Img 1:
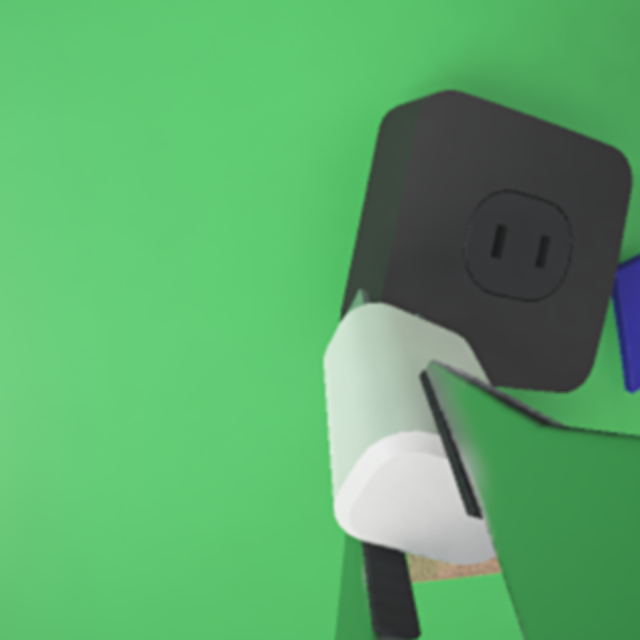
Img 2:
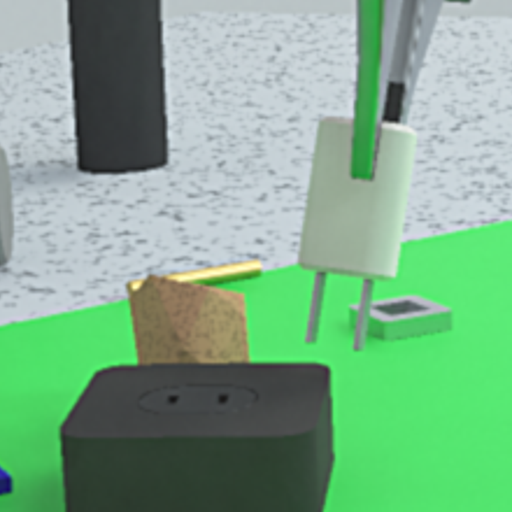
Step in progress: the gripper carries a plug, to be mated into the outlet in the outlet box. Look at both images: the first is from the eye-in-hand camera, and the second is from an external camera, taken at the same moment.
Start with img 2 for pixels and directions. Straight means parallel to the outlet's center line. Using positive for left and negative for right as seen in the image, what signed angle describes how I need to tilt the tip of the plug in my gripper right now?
-11°

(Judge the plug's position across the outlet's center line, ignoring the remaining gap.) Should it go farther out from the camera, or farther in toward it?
Farther in toward the camera, 16 mm.

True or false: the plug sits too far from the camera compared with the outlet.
True

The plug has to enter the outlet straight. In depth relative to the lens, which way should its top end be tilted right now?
Toward the lens

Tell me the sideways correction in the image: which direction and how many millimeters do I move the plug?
Left, 35 mm

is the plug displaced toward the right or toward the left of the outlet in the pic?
toward the right
